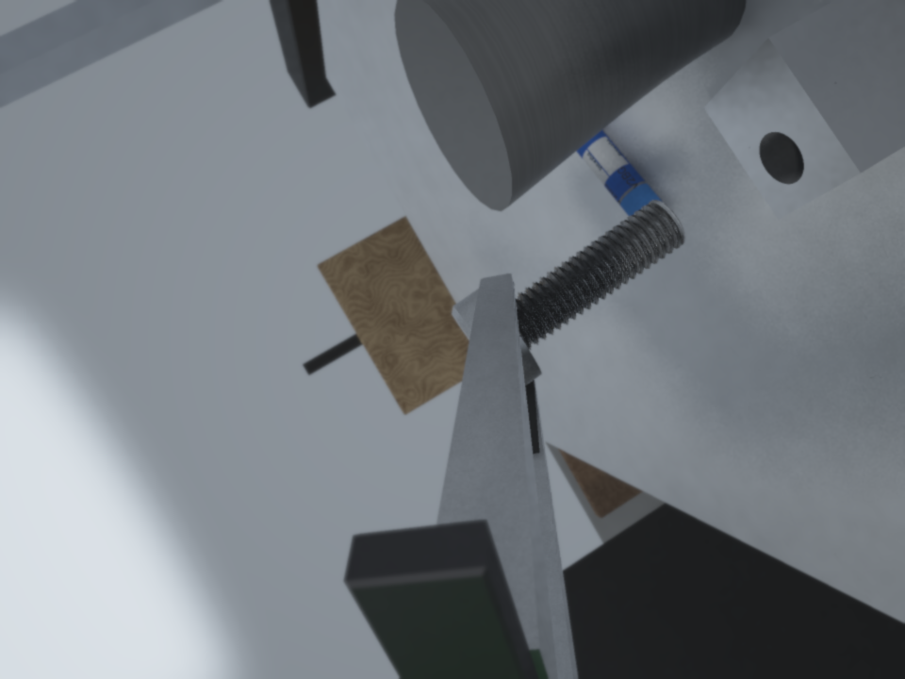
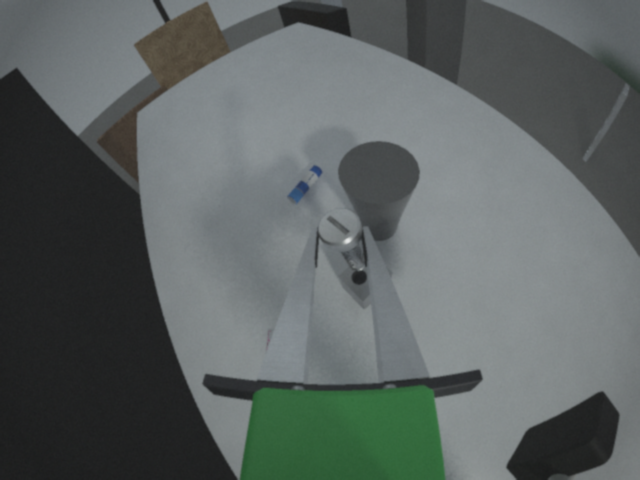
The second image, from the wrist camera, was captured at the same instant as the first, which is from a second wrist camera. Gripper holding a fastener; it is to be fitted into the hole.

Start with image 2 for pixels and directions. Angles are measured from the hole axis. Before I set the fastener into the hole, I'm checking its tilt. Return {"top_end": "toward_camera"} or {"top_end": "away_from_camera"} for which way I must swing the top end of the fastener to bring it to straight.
{"top_end": "toward_camera"}
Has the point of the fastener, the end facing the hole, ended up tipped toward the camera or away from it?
Toward the camera
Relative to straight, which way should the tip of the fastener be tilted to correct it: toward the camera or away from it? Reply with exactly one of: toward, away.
away
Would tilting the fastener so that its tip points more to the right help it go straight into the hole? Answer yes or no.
no
